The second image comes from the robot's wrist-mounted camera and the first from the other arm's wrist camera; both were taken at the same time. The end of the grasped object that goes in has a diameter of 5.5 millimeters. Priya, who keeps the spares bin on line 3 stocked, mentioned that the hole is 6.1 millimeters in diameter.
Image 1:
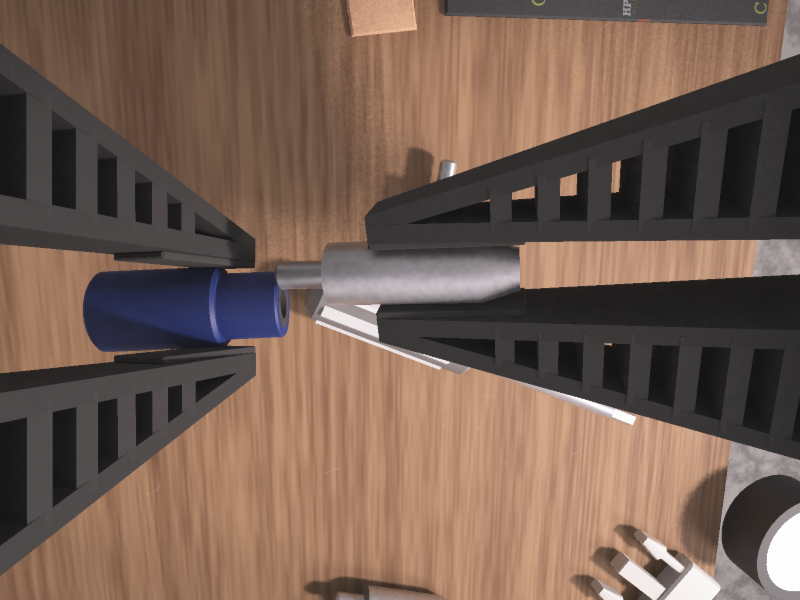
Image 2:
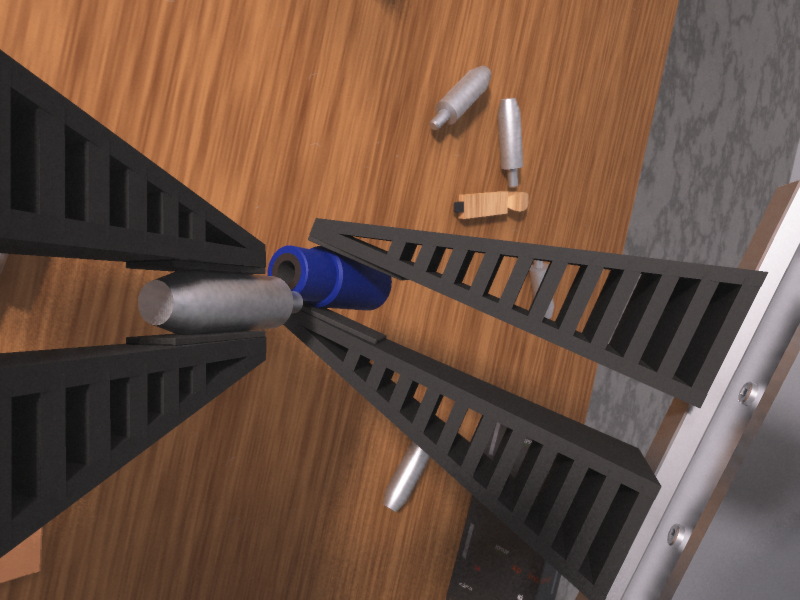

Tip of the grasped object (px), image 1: (278, 275)
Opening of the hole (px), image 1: (283, 304)
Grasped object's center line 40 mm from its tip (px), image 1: (481, 269)
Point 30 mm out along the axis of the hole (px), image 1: (426, 297)
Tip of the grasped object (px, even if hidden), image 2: (295, 302)
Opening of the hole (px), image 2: (286, 272)
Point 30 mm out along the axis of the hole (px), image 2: (188, 258)
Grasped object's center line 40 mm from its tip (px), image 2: (183, 302)
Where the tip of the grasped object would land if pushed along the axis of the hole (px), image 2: (296, 302)
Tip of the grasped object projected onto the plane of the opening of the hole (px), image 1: (275, 275)
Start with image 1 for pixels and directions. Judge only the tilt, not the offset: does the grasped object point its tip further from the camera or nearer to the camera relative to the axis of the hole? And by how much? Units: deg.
Further, 11.1°
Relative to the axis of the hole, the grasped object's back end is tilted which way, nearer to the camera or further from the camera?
Nearer
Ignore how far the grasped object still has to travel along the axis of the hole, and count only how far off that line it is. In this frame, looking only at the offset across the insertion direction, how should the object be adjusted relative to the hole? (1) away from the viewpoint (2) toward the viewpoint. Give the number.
1
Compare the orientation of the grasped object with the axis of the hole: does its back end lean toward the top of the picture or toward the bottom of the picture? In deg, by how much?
Down, 1.1°
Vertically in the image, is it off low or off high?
High
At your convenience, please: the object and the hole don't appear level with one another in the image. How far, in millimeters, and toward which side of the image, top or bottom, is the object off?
Toward the top, 5.8 mm
